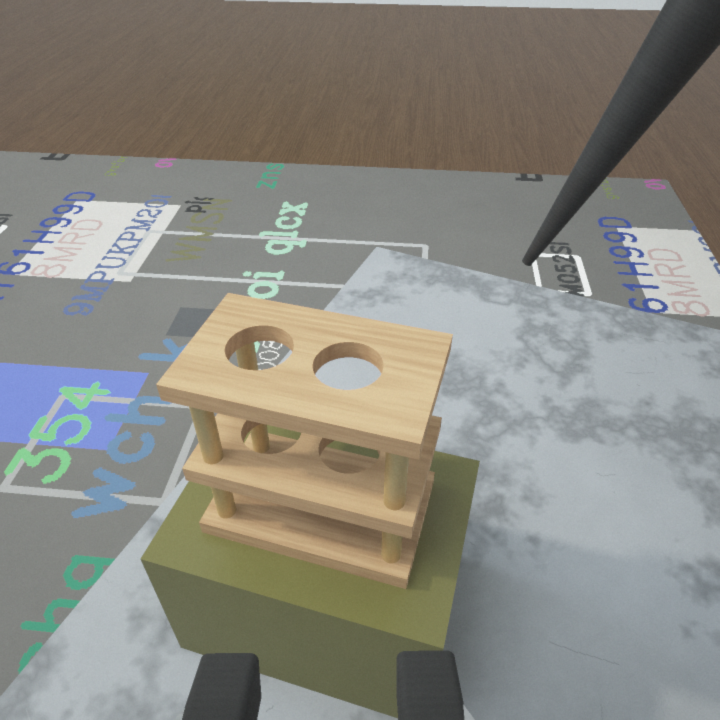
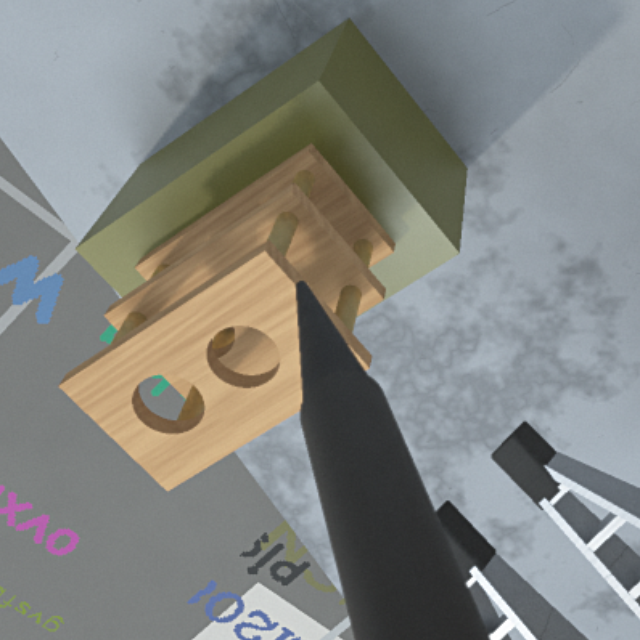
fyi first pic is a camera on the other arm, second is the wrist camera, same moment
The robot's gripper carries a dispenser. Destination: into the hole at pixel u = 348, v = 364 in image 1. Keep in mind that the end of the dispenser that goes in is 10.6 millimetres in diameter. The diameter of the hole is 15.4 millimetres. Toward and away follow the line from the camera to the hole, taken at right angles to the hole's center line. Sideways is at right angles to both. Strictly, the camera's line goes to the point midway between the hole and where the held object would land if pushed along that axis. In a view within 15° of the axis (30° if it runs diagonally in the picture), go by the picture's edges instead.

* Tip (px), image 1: [526, 262]
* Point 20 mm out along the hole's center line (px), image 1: [346, 289]
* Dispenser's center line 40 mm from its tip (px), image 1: [662, 66]
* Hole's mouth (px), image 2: [243, 357]
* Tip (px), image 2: [301, 286]
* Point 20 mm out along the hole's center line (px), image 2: [220, 415]
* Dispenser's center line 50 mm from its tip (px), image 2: [341, 404]
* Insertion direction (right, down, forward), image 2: [-0.01, -0.39, 0.92]
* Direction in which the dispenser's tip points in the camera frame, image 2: [-0.30, -0.21, 0.93]
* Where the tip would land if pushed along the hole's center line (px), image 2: [322, 227]
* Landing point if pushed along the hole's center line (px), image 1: [507, 351]
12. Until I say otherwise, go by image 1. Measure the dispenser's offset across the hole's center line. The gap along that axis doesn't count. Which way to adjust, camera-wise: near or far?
Near.
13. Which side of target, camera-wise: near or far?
Far.
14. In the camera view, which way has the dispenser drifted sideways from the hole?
To the right
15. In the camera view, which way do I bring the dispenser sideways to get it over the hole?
To the left
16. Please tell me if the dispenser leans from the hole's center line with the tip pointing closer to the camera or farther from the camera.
Farther
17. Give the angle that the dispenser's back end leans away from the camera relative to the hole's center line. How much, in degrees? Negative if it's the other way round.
-4
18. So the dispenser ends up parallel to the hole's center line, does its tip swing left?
No
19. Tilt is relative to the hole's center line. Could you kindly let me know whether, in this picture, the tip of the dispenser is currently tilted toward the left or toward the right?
The tip is tilted toward the left.
